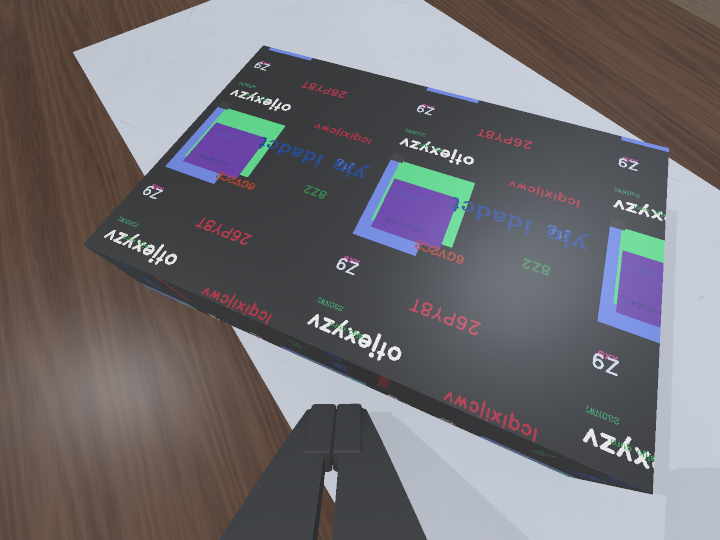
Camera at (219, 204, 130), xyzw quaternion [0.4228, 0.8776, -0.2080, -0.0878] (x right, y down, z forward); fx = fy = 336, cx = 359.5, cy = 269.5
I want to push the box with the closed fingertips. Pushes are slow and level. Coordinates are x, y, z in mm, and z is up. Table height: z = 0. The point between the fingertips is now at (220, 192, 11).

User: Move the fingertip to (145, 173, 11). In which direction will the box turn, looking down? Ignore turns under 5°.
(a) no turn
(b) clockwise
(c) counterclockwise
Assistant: c

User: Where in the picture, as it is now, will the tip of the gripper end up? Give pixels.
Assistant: (419, 228)
